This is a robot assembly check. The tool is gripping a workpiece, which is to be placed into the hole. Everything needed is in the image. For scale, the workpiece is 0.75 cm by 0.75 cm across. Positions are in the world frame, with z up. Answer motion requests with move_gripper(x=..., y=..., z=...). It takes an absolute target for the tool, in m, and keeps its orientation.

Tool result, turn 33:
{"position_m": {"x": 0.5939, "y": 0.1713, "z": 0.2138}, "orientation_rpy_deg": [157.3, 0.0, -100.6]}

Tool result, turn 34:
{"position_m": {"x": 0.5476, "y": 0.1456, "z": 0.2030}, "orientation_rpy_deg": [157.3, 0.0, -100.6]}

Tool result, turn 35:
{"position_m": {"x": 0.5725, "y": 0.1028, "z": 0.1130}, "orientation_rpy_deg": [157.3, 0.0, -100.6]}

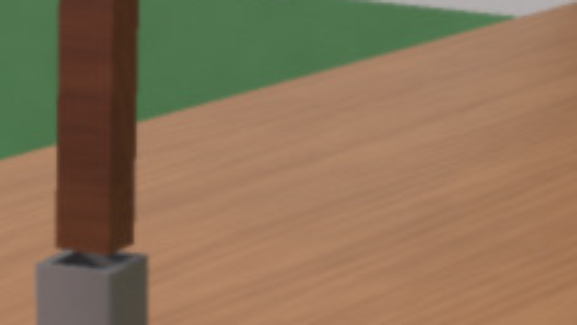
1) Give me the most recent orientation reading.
[157.3, 0.0, -100.6]

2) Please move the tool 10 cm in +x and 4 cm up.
move_gripper(x=0.6725, y=0.1028, z=0.1530)

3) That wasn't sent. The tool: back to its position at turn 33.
move_gripper(x=0.5939, y=0.1713, z=0.2138)
